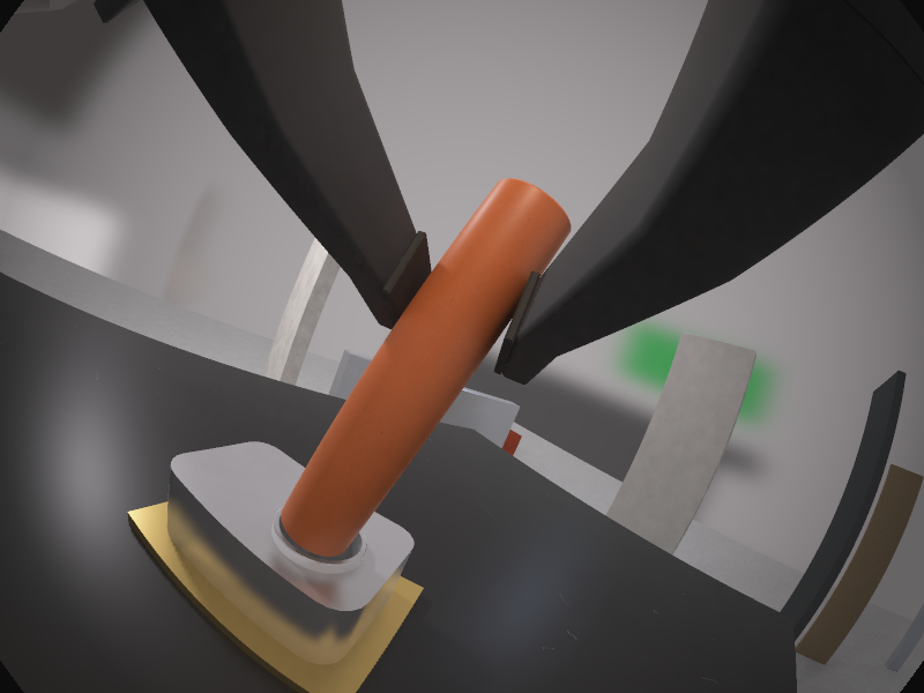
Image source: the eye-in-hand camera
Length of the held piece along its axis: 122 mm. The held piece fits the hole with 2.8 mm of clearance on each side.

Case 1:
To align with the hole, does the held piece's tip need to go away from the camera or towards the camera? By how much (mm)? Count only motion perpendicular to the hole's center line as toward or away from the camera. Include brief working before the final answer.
Bottom at (315, 526), hole at (320, 531)
Gap along the axis ≈ 4.8 mm
Pushed straight in, it lands at (312, 537)
Its miss has a component of 8.4 px towards the camera
Scale that way ≈ 1.65 px/mm
Offset = 8.4 / 1.65 = 5.1 mm
Final answer: Away, 5.1 mm
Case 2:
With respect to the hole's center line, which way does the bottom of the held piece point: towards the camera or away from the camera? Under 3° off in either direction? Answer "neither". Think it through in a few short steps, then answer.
If it were straight, the held piece would be seen about 54° from end-on
It's seen about 50° from end-on
Its top leans 54 - 50 = 4° towards the camera, so its bottom points away from the camera
Final answer: Away
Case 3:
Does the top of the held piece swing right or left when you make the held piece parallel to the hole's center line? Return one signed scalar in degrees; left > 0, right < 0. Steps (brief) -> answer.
Bottom at (315, 526)
50 mm back along its center line: (391, 412)
If it were straight, that would be at (360, 393)
The difference has a component of 34.9 px right
At about 3.48 px/mm, that's 34.9 / 3.48 = 10.0 mm
Its top leans asin(10.0 / 50) = 12° that way, so its bottom points left
Final answer: 12
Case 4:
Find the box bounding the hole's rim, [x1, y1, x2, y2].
[278, 505, 361, 560]
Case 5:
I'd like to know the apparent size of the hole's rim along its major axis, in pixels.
87 px
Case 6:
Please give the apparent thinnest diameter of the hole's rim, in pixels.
49 px
